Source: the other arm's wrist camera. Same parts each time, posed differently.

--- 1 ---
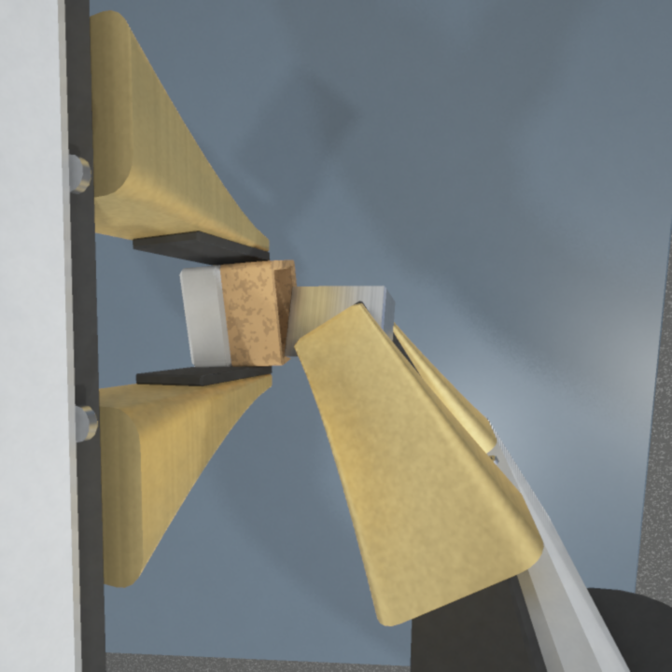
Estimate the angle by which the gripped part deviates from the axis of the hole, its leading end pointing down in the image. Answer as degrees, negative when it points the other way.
-3.9
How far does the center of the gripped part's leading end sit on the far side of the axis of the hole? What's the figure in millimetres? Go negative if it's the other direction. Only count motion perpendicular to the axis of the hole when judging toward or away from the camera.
1.6
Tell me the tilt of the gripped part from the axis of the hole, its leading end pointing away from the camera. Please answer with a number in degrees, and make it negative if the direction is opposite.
7.2
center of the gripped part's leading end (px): [297, 326]
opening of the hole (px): [288, 309]
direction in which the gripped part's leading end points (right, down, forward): [-0.95, -0.03, 0.32]
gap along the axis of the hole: 1.6 mm

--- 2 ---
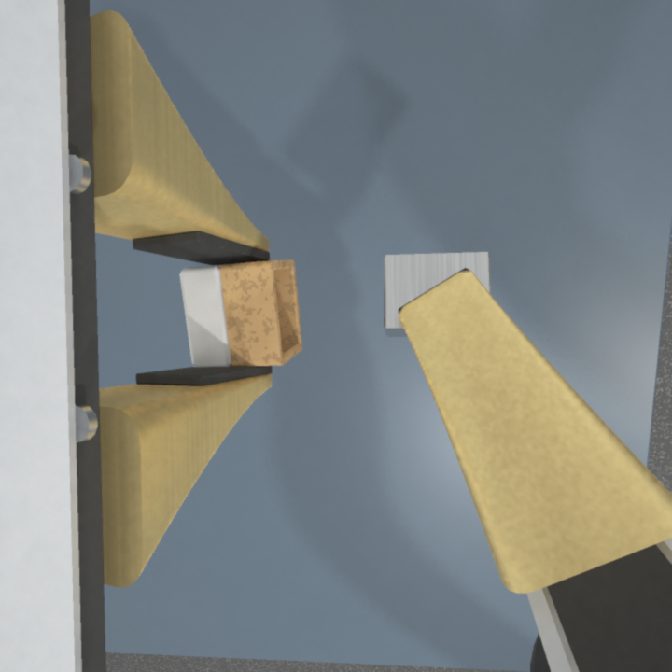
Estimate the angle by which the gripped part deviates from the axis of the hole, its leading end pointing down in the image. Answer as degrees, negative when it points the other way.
-2.8
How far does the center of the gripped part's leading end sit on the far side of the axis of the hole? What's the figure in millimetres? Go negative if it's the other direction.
1.1
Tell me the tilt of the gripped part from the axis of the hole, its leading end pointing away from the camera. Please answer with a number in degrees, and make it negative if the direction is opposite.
-2.3
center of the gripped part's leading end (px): [385, 297]
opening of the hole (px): [288, 309]
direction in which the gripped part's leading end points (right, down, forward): [-0.99, 0.00, 0.15]
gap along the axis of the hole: 24.8 mm

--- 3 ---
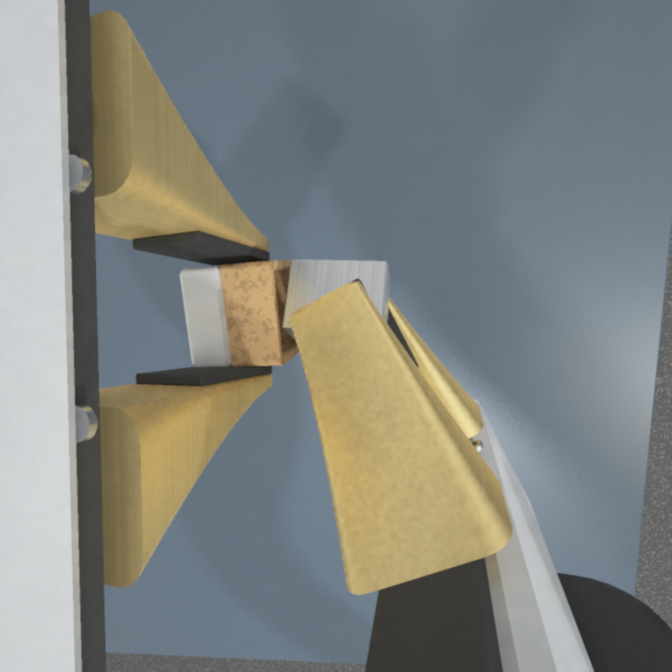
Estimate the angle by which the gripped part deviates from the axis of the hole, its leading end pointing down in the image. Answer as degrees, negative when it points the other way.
-5.7
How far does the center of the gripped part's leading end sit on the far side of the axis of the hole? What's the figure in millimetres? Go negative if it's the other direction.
0.2
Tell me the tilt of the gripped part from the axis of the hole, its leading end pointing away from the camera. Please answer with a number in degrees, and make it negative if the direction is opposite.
-0.3
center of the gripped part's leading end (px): [292, 301]
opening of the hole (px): [288, 309]
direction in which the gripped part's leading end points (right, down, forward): [-0.98, -0.05, 0.18]
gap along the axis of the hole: 1.1 mm

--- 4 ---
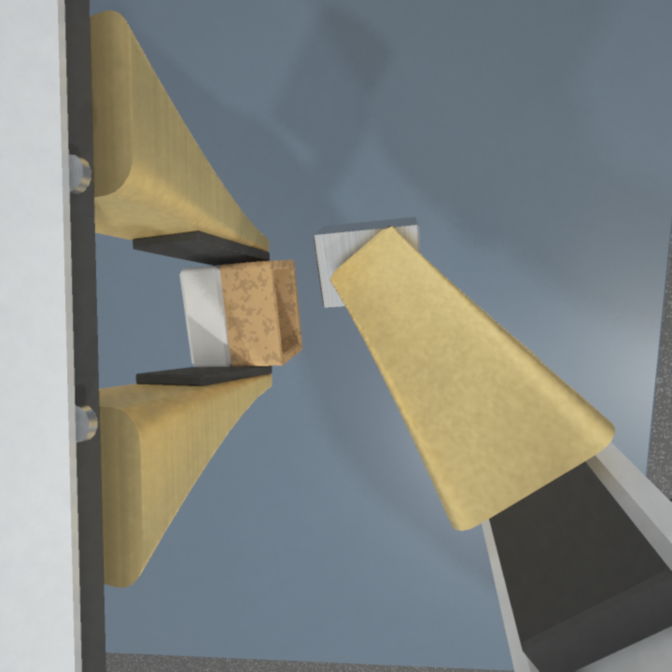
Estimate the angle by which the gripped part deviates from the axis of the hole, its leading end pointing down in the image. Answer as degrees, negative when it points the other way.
0.4
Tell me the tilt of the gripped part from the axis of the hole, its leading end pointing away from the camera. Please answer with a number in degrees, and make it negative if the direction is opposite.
-1.5
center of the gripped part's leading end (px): [322, 266]
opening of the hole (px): [288, 309]
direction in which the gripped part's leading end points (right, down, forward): [-0.98, 0.06, 0.17]
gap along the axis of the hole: 9.6 mm

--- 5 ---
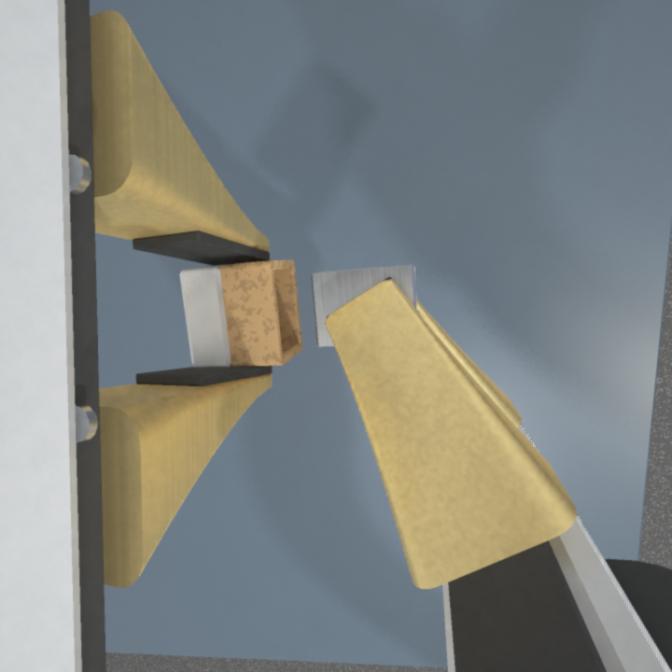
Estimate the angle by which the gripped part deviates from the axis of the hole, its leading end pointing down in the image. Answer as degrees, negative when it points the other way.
0.0
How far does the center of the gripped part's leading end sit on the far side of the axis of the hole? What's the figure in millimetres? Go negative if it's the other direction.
0.0
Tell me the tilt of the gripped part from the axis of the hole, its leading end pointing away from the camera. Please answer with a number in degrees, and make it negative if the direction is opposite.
0.0
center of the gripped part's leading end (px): [319, 307]
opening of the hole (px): [288, 309]
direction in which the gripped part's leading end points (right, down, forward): [-0.98, 0.05, 0.20]
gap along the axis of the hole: 8.2 mm

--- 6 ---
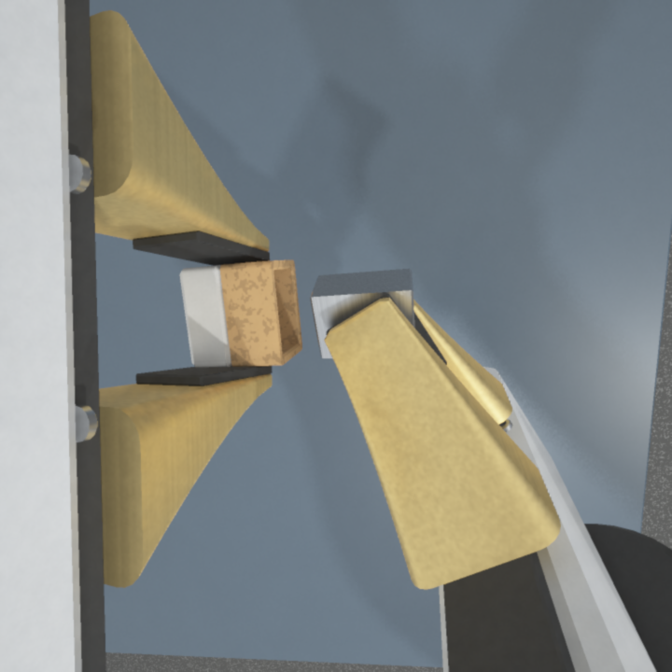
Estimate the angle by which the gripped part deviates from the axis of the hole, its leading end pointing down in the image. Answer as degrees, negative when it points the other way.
0.2
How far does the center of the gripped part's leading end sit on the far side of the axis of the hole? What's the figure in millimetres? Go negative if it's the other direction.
2.0
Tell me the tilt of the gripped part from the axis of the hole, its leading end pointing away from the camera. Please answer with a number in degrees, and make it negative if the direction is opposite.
-1.8
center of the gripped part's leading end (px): [318, 316]
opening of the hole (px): [288, 309]
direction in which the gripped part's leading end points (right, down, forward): [-0.98, 0.05, 0.17]
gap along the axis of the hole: 7.4 mm

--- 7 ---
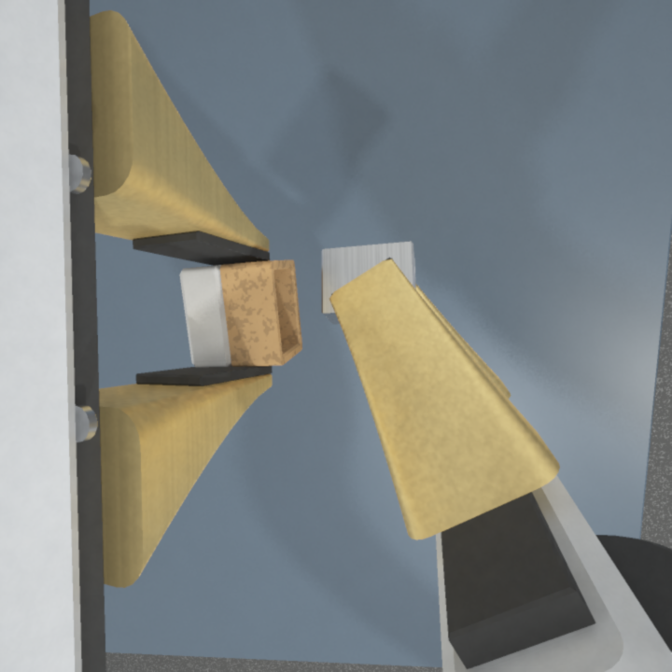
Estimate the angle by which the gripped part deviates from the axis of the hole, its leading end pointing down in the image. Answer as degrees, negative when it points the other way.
0.0
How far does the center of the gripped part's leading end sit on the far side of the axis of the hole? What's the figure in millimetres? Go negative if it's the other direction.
10.6
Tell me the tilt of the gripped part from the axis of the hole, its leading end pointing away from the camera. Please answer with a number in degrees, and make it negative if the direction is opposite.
0.0
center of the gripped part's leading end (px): [326, 288]
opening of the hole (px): [288, 309]
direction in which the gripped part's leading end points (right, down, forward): [-0.98, 0.05, 0.20]
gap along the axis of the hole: 8.0 mm

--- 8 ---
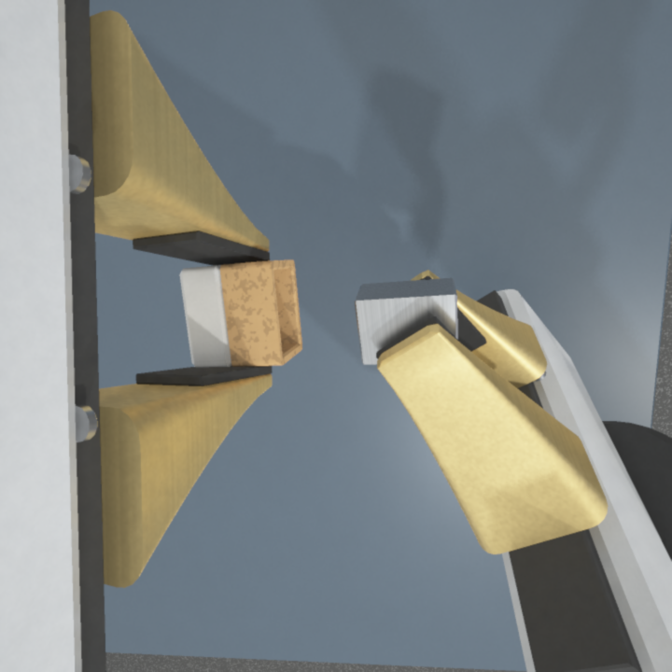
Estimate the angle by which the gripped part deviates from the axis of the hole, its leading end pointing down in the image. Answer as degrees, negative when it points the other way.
-0.1
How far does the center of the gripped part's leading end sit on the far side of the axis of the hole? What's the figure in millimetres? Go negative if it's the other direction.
6.2
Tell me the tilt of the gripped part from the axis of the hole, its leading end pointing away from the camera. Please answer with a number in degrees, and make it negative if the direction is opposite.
0.9
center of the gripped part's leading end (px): [360, 323]
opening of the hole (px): [288, 309]
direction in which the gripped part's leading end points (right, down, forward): [-0.98, 0.04, 0.21]
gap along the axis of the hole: 17.7 mm
